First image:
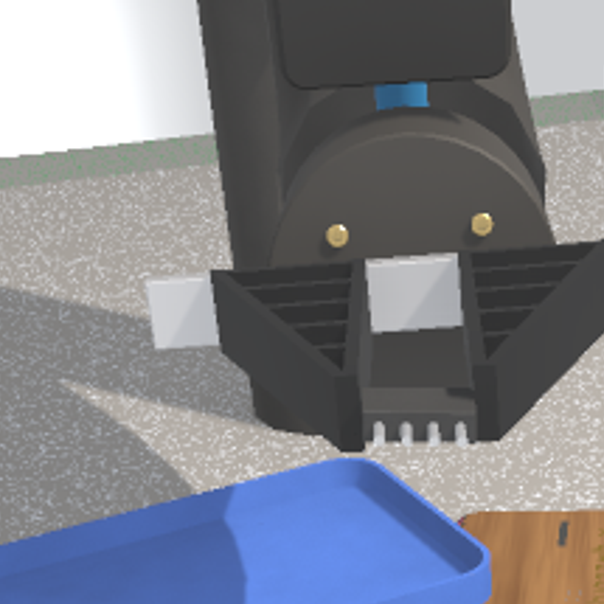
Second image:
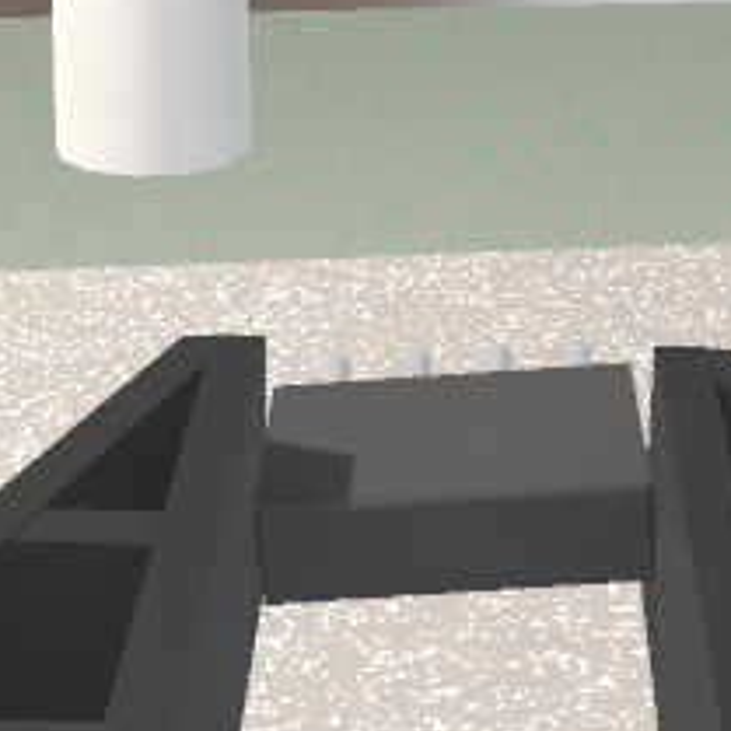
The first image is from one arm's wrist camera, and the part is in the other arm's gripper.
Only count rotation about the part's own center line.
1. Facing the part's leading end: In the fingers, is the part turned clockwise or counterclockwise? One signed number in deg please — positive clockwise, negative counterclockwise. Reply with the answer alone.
5.5

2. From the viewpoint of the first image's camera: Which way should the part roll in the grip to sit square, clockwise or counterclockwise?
counterclockwise

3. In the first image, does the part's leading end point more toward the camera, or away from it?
toward

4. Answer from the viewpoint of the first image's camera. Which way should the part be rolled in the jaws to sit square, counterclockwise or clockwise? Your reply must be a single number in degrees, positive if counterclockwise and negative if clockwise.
5.5

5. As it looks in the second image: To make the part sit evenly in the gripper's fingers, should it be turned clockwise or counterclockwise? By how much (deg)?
clockwise, 5.5°
